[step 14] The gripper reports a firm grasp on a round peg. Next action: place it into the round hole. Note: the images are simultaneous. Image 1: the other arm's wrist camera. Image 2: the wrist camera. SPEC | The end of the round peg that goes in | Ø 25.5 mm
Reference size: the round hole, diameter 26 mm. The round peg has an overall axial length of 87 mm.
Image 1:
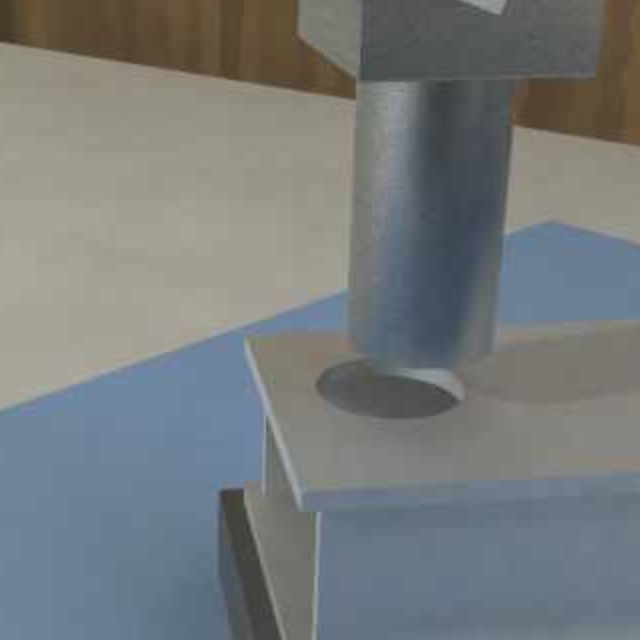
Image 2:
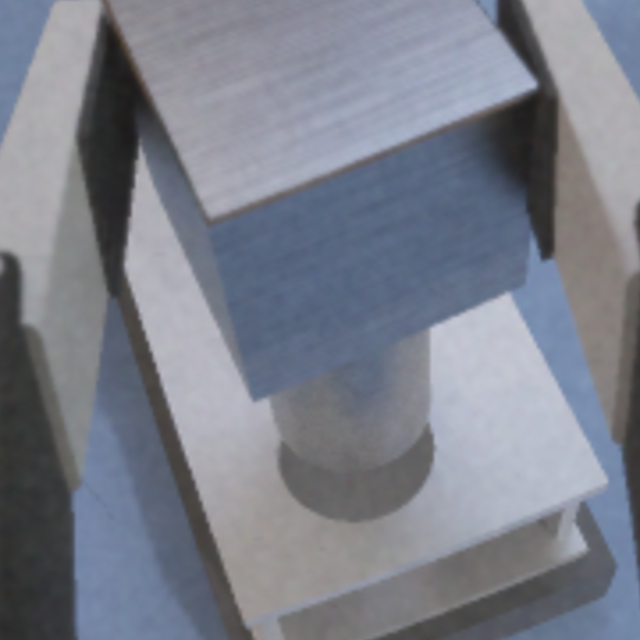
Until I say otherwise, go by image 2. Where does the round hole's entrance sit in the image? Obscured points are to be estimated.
(355, 449)
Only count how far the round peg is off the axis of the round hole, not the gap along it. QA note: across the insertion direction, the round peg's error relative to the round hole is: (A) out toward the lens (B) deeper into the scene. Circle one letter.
B
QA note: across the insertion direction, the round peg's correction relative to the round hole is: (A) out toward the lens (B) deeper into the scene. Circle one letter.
A
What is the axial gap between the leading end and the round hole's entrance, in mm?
9.4 mm
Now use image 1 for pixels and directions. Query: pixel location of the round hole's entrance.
(389, 386)
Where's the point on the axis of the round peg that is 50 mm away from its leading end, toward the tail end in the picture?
(438, 46)
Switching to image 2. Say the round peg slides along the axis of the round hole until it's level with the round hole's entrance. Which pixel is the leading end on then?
(354, 424)
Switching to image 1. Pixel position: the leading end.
(419, 339)
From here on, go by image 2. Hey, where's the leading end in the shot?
(351, 399)
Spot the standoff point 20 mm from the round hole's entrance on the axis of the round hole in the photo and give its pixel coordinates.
(348, 396)
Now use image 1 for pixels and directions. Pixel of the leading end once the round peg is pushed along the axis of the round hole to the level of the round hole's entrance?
(416, 389)
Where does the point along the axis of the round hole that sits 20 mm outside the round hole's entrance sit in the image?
(396, 279)
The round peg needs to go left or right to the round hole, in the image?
Left
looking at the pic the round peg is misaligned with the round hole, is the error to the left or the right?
to the right
